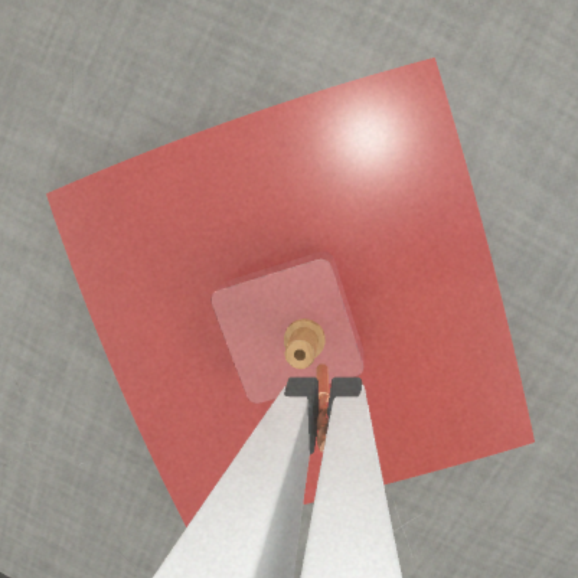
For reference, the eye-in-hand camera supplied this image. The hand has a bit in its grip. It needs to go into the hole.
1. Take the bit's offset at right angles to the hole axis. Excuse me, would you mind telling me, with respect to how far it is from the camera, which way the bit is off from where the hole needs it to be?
Too far from the camera
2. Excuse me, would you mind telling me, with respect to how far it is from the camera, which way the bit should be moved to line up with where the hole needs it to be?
Nearer the camera
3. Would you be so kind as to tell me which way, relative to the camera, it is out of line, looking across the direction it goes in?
Away from the camera
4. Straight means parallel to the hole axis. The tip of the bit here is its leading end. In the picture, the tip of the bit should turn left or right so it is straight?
right
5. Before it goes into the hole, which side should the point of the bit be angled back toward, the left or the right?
It should be angled back toward the right.
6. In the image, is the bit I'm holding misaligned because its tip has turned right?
No
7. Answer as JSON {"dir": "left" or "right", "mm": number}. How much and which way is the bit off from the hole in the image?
{"dir": "right", "mm": 7}
